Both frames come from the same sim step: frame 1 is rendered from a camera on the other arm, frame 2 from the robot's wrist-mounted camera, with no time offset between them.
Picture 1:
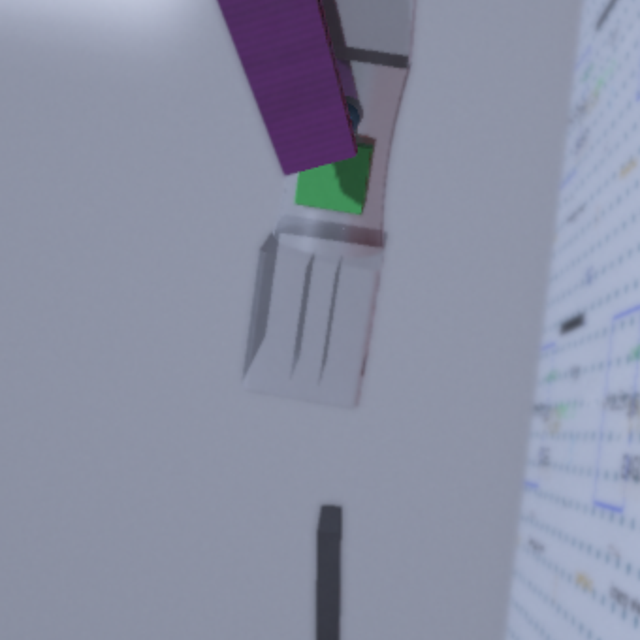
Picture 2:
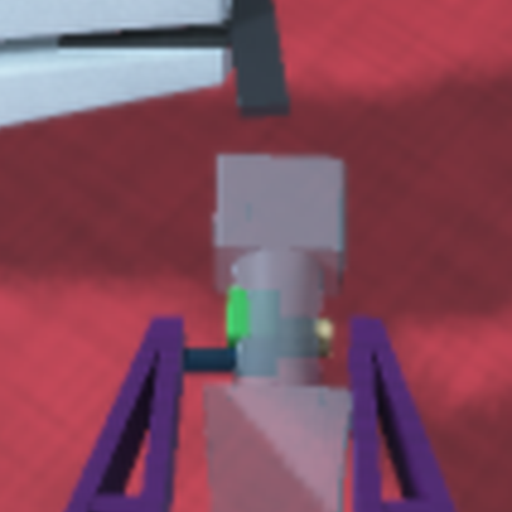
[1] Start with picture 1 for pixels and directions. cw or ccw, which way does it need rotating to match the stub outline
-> ccw

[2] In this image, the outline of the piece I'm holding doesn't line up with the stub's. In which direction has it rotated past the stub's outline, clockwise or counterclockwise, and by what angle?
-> Clockwise, 2.2°.

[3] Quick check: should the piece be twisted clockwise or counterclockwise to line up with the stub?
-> counterclockwise

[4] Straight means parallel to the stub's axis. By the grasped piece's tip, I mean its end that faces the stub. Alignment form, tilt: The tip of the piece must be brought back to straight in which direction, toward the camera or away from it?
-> The tip must be brought back 6.8° toward the camera.

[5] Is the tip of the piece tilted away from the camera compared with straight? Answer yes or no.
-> yes

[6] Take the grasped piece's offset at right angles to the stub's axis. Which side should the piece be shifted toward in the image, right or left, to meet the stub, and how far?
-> Right, 2 mm

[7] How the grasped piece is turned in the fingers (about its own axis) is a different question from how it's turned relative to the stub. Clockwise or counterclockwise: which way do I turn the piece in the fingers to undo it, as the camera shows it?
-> counterclockwise

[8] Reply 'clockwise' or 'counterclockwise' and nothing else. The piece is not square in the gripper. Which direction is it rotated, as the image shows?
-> clockwise

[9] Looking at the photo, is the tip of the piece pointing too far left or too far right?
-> It's pointing too far left.

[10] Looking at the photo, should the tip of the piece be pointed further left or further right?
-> It should be pointed further right.

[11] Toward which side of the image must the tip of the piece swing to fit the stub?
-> Right
